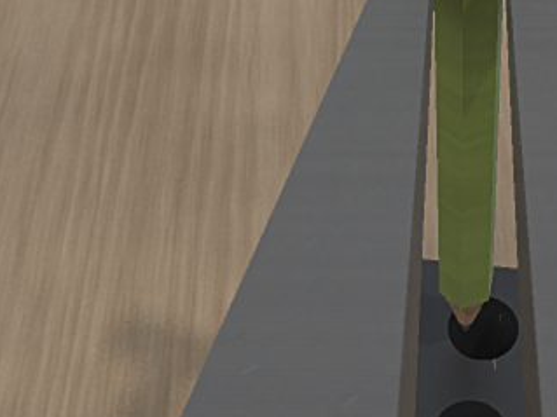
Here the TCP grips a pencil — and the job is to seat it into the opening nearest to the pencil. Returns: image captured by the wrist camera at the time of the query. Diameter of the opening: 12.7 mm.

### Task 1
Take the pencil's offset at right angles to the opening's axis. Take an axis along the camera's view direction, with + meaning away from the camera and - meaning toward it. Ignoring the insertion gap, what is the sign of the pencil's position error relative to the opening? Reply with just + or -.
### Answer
-
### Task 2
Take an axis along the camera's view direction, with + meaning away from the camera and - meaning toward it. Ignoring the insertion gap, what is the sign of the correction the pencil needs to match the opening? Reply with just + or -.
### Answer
+
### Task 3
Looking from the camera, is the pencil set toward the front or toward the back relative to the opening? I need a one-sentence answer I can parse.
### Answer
It is set toward the front.
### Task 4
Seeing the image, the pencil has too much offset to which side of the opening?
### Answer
The left
